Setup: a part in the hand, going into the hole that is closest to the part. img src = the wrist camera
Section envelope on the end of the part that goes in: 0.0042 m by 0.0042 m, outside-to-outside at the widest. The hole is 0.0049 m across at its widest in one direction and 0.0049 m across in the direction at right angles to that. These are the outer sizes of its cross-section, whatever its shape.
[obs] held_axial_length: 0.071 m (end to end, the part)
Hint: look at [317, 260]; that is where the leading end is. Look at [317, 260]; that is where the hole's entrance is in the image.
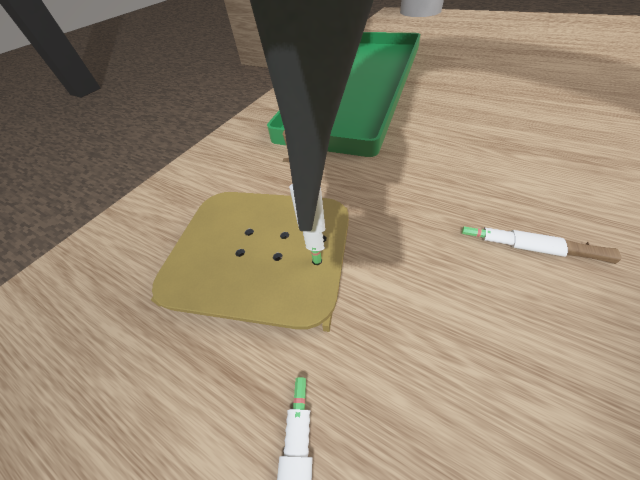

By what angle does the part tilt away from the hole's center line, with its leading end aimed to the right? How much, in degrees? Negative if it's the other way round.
0
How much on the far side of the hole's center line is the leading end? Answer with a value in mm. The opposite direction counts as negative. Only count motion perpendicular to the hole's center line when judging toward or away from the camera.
-0.1
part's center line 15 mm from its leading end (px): [314, 242]
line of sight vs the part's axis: 34°
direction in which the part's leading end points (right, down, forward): [0.08, 0.63, 0.78]
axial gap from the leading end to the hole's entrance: 0.8 mm
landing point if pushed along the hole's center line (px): [317, 260]
